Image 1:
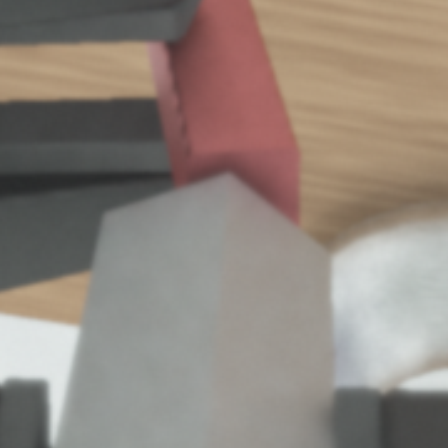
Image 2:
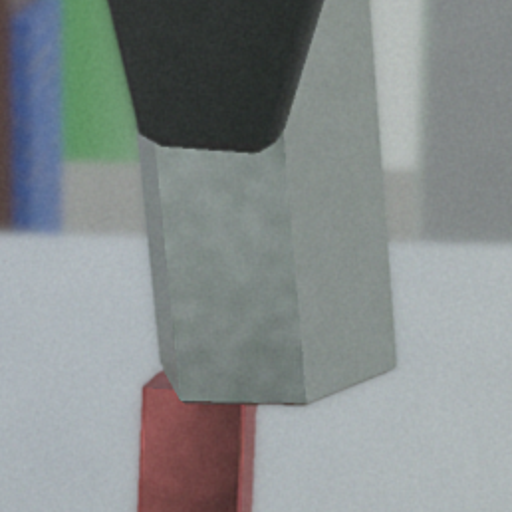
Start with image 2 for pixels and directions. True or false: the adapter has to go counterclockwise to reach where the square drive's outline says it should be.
False.

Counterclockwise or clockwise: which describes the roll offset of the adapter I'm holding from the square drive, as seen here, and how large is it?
Counterclockwise, 20°.

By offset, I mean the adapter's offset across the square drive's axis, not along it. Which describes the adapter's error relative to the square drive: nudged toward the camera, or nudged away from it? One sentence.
It's nudged toward the camera.

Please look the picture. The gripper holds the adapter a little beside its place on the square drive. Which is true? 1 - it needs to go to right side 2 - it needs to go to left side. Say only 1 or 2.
2

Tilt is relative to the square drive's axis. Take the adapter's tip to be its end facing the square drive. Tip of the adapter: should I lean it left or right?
Left.

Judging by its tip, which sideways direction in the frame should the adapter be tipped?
Left

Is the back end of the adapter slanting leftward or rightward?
It slants leftward.

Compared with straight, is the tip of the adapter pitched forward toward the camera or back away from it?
The tip is pitched back away from the camera.
